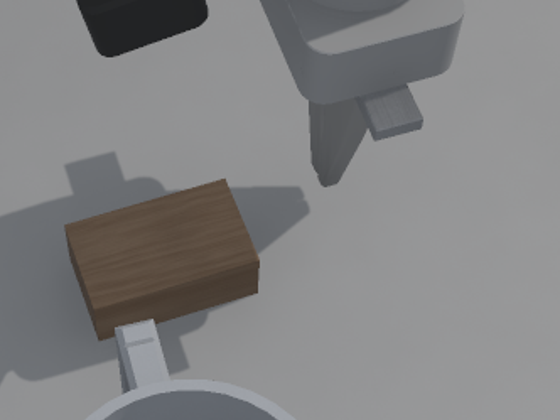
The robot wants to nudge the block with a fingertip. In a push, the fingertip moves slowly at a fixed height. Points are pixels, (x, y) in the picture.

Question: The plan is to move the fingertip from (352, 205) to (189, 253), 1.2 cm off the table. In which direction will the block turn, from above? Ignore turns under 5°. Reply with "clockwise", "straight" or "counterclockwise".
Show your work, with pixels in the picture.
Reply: In the picture, it goes mostly left.
The center of mass is at (162, 259).
The push's line passes through the center of mass.
Pushing left, through the center of mass, slides it with almost no turn.
Answer: straight
